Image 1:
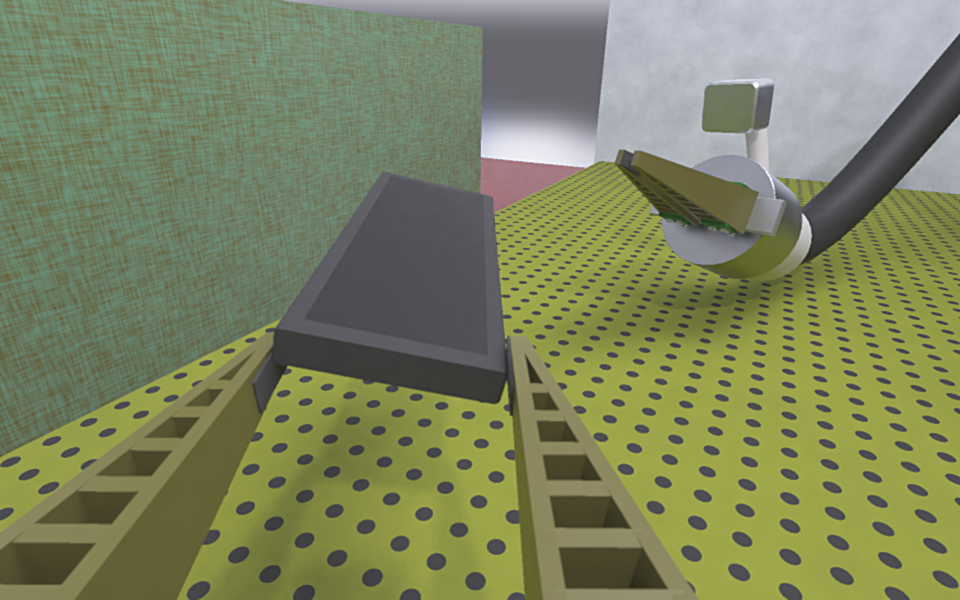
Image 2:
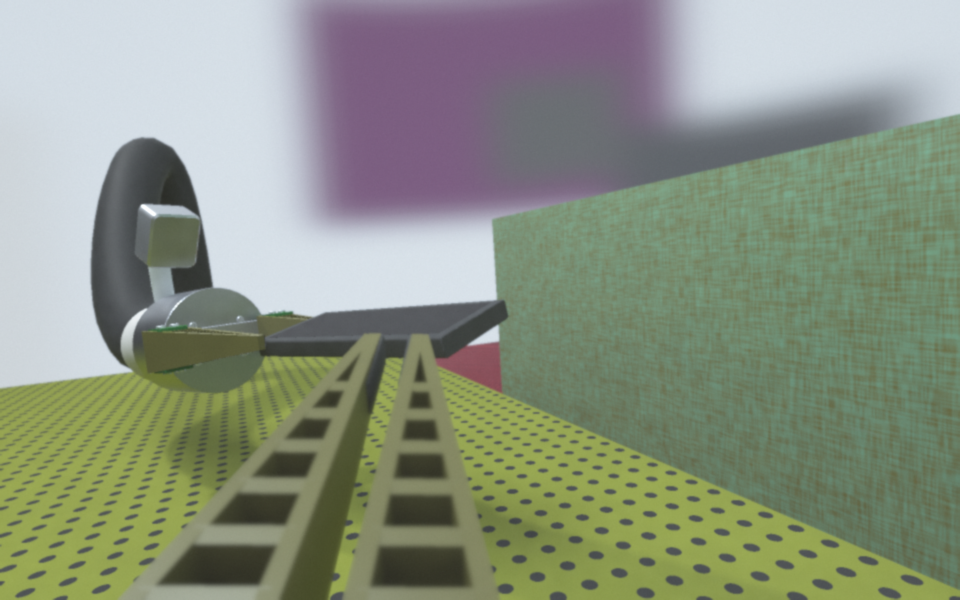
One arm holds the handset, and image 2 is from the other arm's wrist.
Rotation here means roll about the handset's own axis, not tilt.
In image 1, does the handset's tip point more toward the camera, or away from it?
Away
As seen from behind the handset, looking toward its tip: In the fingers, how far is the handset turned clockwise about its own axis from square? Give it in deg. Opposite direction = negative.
12
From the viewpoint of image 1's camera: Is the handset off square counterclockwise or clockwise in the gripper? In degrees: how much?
12° clockwise
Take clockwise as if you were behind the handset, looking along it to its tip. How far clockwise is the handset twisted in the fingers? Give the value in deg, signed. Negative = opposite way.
12
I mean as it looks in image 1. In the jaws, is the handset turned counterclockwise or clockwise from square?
Clockwise
